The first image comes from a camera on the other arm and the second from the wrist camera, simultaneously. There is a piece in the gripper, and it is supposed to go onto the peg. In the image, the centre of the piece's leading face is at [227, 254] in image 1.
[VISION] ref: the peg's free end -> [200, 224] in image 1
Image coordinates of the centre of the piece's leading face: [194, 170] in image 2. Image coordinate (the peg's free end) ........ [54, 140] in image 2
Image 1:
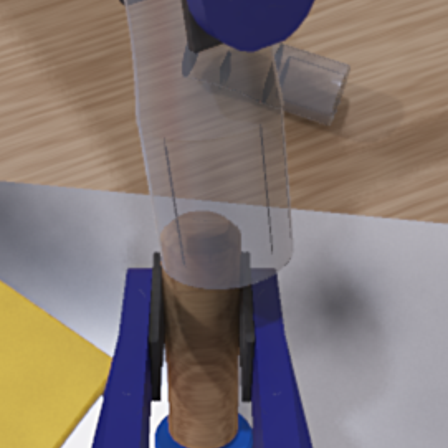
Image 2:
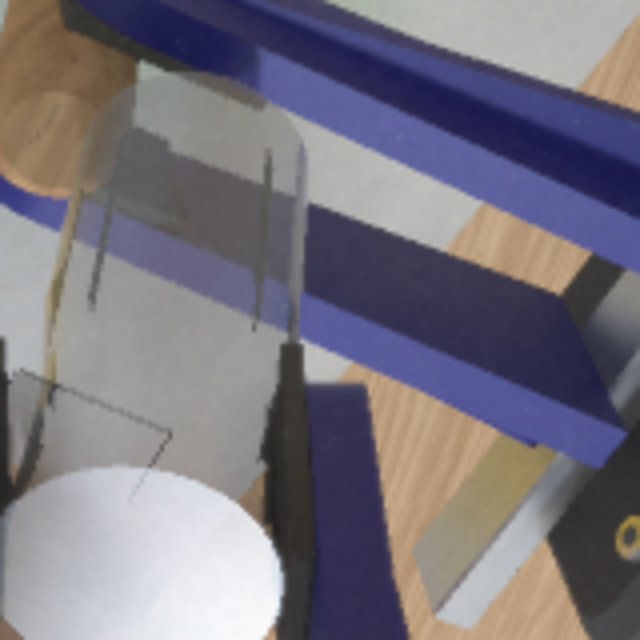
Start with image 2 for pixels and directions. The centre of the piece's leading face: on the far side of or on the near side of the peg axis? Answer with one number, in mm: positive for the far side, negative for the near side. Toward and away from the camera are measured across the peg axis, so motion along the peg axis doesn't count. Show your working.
Image 2: leading end at [194, 170], peg at [54, 140]
Image 1: leading end at [227, 254], peg at [200, 224]
Let g be the gap along the axis, d the offset away from image 2's camera, and s the offset to the right in image 2
s ≈ 12.5 mm
In image 2 it looks 0.5 mm out along the axis: 0.46 g + 0.89 d - 0.06 s = 0.5
In image 1 it looks -4.6 mm out along the axis: 0.88 g - 0.19 d - 0.45 s = -4.6
Solving: g = 1.3 mm, d = 0.7 mm
So: 0.7
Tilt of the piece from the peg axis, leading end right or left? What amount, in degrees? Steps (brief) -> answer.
Leading end at [194, 170]
50 mm back along its center line: [136, 559]
If it were straight, that would be at [181, 509]
The difference has a component of 38.0 px left
At about 14.4 px/mm, that's 38.0 / 14.4 = 2.6 mm
Its tail end leans asin(2.6 / 50) = 3° that way, so its leading end points right
So: 3° right
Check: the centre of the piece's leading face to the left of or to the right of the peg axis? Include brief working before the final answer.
Leading end at [194, 170], peg at [54, 140]
Gap along the axis ≈ 1.3 mm
Pushed straight on, it lands at [194, 163]
Its miss has a component of 141.1 px right
Scale that way ≈ 11.25 px/mm
Offset = 141.1 / 11.25 = 12.5 mm
So: Right
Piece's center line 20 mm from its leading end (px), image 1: [212, 133]
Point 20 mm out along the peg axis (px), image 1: [199, 110]
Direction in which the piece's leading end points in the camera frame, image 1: [0.12, 0.84, 0.53]
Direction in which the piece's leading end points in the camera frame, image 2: [0.08, -0.62, 0.78]
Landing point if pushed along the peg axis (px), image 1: [227, 261]
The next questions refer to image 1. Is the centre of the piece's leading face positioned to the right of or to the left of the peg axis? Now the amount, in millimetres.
4.3 mm right
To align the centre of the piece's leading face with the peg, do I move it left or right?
Left
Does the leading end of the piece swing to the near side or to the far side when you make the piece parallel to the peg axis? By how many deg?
0°
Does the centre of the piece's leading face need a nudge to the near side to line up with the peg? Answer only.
No
